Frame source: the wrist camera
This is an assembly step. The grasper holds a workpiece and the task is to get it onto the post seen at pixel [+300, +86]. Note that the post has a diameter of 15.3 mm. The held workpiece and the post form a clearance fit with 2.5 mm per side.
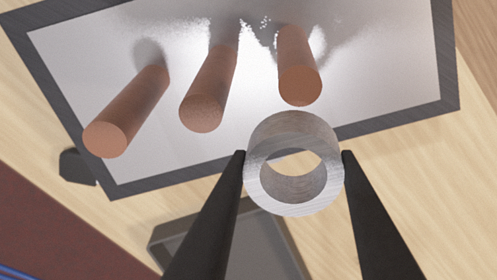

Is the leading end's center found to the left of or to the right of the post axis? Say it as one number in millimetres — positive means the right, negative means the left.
-5.2

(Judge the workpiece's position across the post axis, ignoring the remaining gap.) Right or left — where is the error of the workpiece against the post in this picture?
Left

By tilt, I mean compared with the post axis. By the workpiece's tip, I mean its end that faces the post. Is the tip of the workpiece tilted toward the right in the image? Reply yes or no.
yes

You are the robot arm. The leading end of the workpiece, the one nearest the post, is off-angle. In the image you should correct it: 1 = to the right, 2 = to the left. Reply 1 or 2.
2

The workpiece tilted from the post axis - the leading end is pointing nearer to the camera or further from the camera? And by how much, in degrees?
0°

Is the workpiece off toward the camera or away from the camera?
away from the camera

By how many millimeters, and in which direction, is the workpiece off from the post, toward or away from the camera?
17.7 mm away from the camera

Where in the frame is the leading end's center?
[293, 150]

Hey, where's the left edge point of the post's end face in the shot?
[278, 89]

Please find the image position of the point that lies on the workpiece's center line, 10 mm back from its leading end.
[293, 167]

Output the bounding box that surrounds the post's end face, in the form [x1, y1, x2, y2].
[278, 65, 322, 106]

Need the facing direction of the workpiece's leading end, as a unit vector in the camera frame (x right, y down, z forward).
[0.00, -0.44, 0.90]

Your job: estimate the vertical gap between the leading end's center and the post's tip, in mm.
12.0 mm

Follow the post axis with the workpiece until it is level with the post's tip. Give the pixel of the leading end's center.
[291, 133]

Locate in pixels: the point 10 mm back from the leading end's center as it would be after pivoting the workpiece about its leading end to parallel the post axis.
[295, 167]
